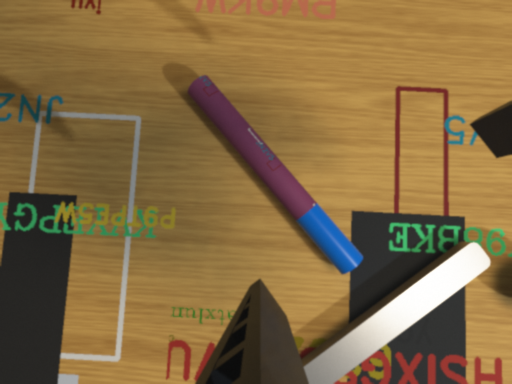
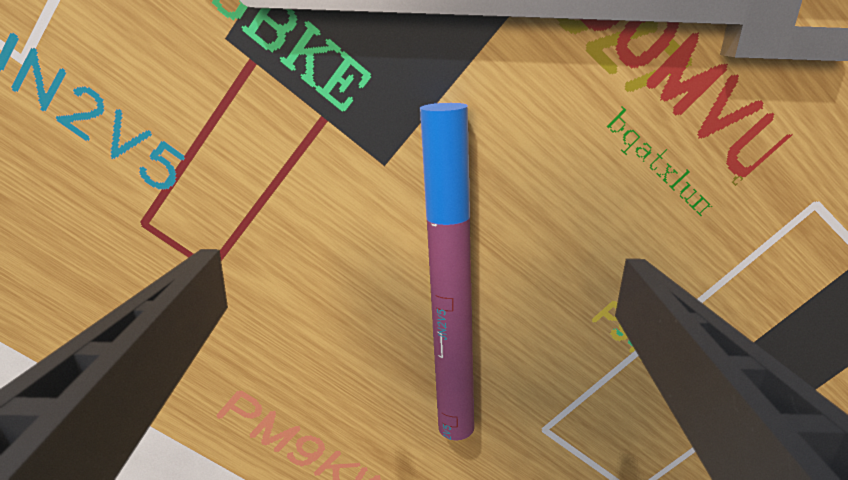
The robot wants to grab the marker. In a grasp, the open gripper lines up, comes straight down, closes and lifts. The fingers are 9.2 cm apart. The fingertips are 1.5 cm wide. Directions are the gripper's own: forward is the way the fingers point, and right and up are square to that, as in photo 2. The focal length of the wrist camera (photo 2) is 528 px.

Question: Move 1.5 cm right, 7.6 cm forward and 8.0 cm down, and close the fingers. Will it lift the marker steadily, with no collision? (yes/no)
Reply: yes
